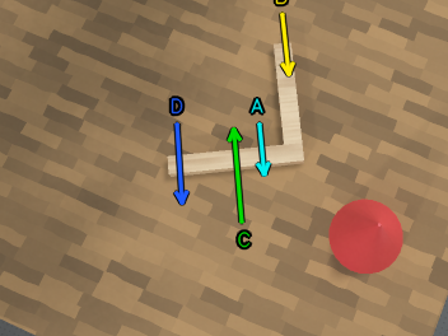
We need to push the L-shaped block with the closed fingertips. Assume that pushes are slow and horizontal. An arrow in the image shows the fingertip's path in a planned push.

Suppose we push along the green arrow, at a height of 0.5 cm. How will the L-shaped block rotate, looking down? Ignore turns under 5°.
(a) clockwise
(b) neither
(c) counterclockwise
a
